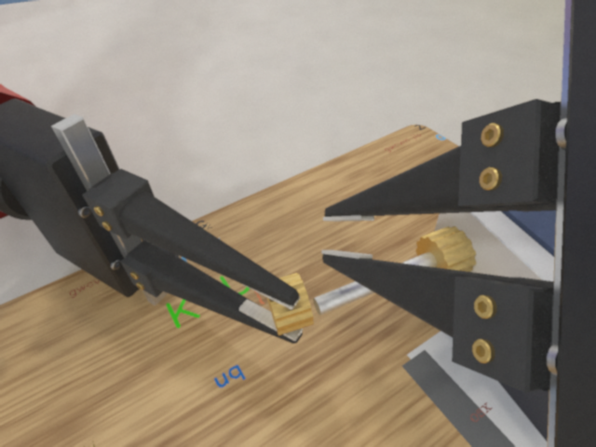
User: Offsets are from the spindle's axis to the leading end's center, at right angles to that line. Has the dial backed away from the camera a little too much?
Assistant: Yes
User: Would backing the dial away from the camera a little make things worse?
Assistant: Yes
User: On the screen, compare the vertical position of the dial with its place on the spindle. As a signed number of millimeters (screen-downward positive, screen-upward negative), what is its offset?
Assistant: -4.4 mm
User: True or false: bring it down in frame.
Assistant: True
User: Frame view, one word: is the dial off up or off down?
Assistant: up
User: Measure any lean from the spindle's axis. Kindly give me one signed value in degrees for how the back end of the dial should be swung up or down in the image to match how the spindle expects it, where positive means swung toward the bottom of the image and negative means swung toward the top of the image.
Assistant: +4°
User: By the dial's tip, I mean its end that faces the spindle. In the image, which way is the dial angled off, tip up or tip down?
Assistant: Tip down
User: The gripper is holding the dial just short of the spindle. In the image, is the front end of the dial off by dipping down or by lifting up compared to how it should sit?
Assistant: down
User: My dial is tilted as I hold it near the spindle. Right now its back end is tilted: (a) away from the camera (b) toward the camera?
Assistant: a
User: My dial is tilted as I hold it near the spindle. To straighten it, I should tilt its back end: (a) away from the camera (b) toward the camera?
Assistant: b
